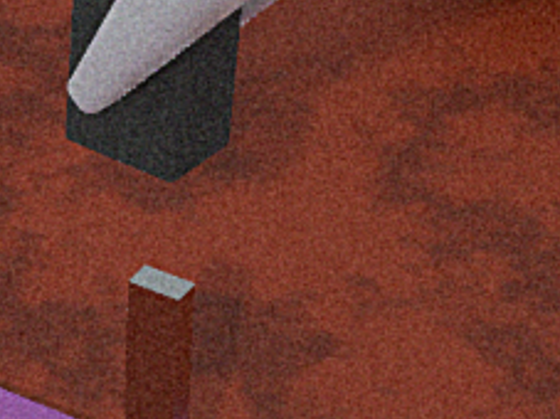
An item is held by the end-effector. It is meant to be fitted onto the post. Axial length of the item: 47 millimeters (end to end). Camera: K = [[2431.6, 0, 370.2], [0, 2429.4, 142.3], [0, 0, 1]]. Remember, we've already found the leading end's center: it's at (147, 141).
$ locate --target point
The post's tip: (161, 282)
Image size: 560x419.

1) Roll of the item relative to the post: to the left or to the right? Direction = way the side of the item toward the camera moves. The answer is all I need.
Left
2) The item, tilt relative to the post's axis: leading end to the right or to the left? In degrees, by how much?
Left, 2°
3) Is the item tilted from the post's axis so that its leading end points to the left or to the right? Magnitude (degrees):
Left, 2°
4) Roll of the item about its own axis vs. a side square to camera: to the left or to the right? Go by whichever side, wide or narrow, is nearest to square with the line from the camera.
Left
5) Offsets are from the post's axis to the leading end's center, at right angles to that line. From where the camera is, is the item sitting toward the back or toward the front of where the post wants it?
back
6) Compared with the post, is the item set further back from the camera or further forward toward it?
Further back
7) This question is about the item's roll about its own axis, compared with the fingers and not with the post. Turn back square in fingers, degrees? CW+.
+6°
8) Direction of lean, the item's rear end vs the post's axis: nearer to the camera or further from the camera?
Further
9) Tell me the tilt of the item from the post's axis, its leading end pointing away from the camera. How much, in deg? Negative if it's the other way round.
-4
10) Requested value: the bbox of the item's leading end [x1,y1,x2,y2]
[61, 99, 231, 185]
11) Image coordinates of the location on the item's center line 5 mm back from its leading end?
(150, 105)
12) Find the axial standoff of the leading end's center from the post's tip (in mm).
20.1 mm
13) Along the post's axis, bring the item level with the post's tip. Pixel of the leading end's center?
(142, 275)
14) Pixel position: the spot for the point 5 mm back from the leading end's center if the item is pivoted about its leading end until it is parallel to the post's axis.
(148, 106)
